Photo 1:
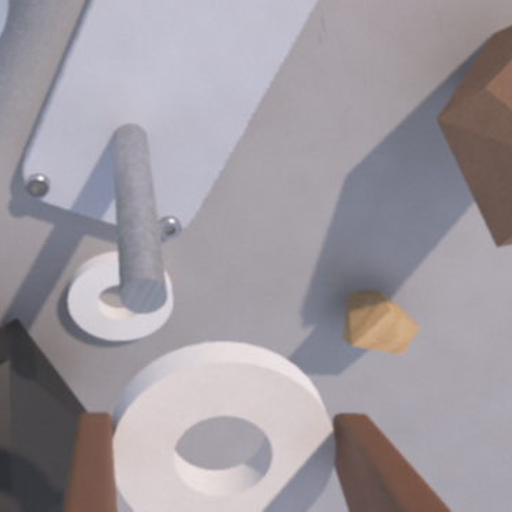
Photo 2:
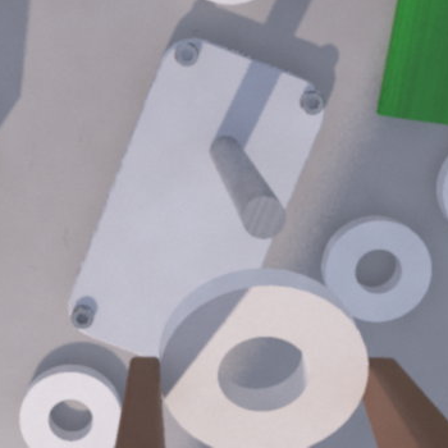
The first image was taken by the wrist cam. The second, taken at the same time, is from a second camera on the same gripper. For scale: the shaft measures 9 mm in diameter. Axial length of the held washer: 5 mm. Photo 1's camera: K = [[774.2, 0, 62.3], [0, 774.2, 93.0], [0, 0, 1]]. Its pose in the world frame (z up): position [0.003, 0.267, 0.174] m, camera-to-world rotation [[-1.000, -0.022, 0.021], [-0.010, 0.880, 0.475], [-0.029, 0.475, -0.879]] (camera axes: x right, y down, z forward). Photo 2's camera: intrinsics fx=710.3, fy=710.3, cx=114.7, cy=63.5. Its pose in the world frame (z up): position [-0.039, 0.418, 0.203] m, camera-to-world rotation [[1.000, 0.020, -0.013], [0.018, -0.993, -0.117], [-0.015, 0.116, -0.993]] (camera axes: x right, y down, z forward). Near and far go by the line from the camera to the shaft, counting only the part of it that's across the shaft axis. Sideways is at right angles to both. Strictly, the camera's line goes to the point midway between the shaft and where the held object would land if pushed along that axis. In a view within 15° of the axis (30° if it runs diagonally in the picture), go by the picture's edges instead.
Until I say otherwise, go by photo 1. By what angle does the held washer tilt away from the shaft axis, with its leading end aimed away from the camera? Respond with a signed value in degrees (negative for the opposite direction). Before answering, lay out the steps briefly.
If it were straight, the held washer would be seen about 52° from end-on
It's seen about 42° from end-on
Its tail end leans 52 - 42 = 10° closer to the camera, so its leading end points farther from the camera
Final answer: 10
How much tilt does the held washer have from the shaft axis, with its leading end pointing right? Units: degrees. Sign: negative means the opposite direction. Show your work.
Leading end at [217, 432]
10 mm back along its center line: [230, 487]
If it were straight, that would be at [228, 497]
The difference has a component of 2.8 px right
At about 7.75 px/mm, that's 2.8 / 7.75 = 0.4 mm
Its tail end leans asin(0.4 / 10) = 2° that way, so its leading end points left
Final answer: -2
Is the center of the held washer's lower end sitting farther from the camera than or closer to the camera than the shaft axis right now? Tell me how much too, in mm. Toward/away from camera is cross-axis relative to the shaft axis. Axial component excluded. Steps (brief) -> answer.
Photo 1: leading end at [217, 432], shaft at [143, 296]
Photo 2: leading end at [258, 353], shaft at [264, 217]
Let g be the gap along the axis, d the offset away from photo 1's camera, and s the offset to the right in photo 1
s ≈ 9.0 mm
In photo 1 it looks 19.3 mm out along the axis: 0.68 g + 0.73 d - 0.03 s = 19.3
In photo 2 it looks 17.0 mm out along the axis: 0.37 g - 0.86 d - 0.35 s = 17.0
Solving: g = 36.9 mm, d = -7.6 mm
Final answer: closer, 7.6 mm
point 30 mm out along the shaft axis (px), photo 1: [155, 432]
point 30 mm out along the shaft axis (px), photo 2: [299, 279]
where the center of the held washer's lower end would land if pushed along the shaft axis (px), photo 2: [225, 259]
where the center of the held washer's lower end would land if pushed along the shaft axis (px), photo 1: [187, 260]
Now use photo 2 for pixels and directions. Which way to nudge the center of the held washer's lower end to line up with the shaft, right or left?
right
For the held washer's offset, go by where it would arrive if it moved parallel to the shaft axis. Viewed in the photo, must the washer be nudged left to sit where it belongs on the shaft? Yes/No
No
